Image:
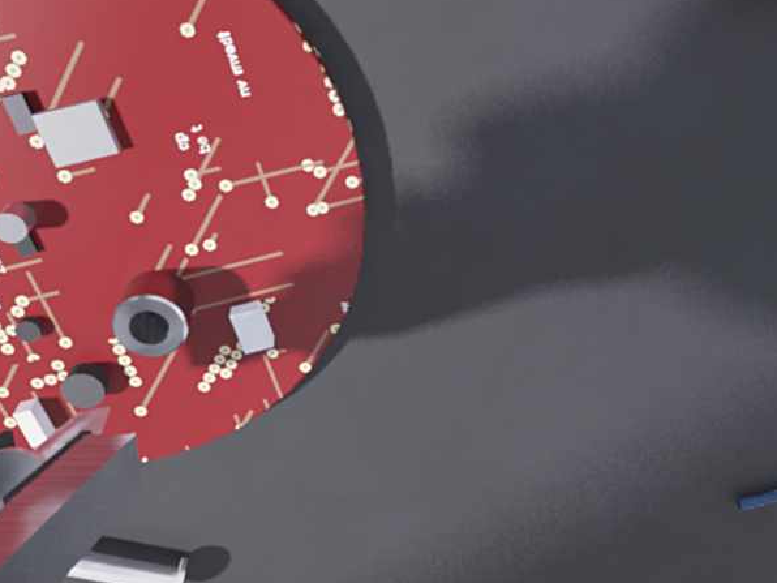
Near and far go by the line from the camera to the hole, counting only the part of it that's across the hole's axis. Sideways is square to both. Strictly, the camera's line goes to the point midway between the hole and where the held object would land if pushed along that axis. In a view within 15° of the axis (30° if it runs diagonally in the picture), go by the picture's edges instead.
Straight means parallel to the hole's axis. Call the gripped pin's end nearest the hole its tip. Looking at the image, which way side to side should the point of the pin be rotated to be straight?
Left

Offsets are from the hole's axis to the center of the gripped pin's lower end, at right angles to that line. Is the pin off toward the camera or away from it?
away

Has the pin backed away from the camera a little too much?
Yes

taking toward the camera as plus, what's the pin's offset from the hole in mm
-17 mm

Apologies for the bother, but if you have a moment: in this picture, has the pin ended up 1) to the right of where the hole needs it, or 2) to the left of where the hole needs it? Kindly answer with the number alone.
2

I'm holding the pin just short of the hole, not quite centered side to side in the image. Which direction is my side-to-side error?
Leftward.

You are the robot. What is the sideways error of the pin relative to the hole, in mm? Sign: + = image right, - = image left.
-2 mm

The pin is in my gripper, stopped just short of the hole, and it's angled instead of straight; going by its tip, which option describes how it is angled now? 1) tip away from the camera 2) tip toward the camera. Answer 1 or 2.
1
